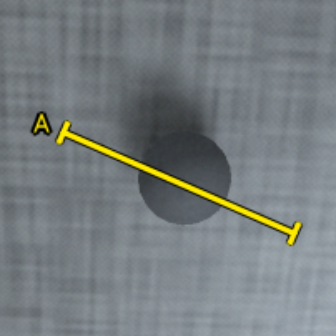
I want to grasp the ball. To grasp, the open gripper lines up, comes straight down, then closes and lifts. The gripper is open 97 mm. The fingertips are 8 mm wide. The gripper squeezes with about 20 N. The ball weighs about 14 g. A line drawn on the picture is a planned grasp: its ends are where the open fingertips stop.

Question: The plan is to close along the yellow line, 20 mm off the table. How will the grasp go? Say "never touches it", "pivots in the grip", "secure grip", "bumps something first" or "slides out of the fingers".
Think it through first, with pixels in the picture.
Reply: Open fingertips: [63, 132] and [294, 233]
Way in: clear.
The fingers overlap it by 15 mm from their tips.
Width at the pads: 33 mm
Once gripped, the pads press on it about 10° from head-on.
Weight: about 14 g
Center of mass: [184, 178], 2 mm horizontally from the middle of where it's gripped
The pads can hold that.
Answer: secure grip
